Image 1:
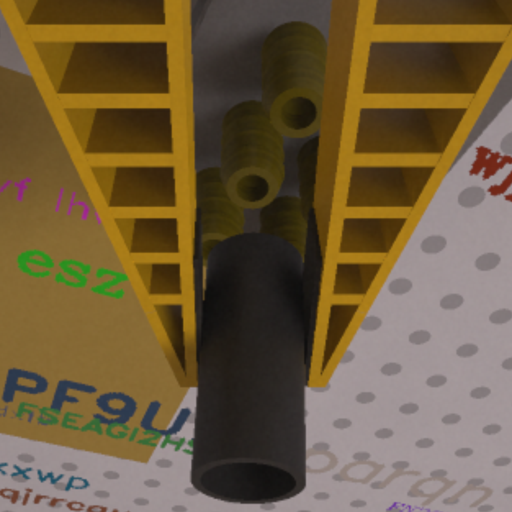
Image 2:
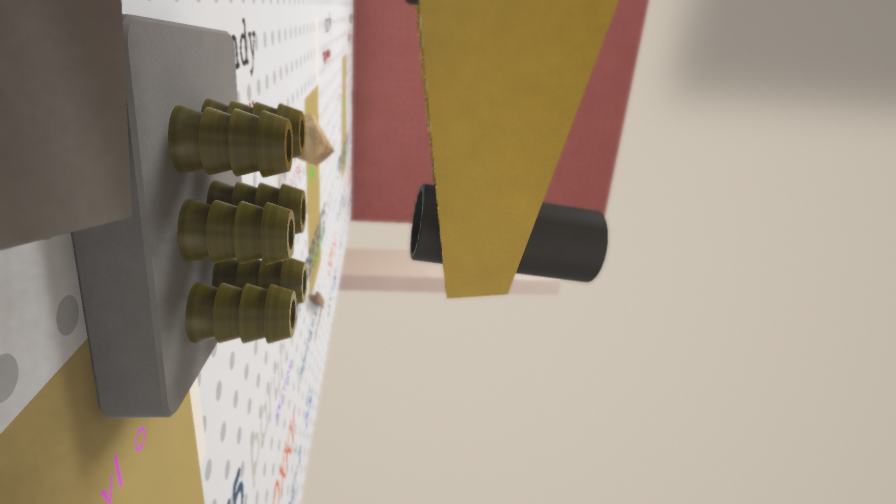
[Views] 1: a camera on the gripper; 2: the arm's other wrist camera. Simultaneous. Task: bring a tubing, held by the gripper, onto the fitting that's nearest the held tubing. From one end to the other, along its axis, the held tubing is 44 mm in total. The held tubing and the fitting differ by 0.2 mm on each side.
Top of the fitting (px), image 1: [252, 188]
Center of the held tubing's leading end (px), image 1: [255, 264]
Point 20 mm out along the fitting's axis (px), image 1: [252, 252]
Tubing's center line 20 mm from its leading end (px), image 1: [252, 354]
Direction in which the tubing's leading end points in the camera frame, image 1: [0.05, -0.84, 0.54]
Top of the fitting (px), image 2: [291, 234]
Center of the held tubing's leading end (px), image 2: [416, 221]
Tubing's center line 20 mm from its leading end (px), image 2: [499, 233]
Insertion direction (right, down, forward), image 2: [-0.99, -0.03, -0.13]
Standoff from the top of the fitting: 29 mm
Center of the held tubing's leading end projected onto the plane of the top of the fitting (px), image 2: [289, 216]
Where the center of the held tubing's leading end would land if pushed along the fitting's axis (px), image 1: [254, 169]
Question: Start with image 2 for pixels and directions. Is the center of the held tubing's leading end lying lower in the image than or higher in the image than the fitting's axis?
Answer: Higher
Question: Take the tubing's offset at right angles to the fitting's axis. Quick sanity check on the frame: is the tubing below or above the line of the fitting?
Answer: Above
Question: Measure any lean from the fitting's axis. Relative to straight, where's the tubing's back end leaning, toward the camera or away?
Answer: It's leaning away from the camera.
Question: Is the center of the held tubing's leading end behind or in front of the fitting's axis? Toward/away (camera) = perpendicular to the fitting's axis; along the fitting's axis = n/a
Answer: In front
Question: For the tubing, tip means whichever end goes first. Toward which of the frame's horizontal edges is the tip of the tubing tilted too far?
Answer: Toward the top edge
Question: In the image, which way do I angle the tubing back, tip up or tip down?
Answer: Tip down
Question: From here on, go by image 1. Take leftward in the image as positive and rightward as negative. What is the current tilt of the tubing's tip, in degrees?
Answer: -1.6°
